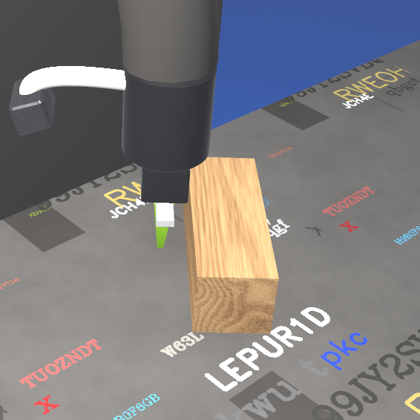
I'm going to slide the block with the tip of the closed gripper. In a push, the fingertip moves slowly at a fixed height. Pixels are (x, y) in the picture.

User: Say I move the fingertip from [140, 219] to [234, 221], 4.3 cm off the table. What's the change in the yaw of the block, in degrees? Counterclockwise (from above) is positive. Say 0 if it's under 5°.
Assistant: 0
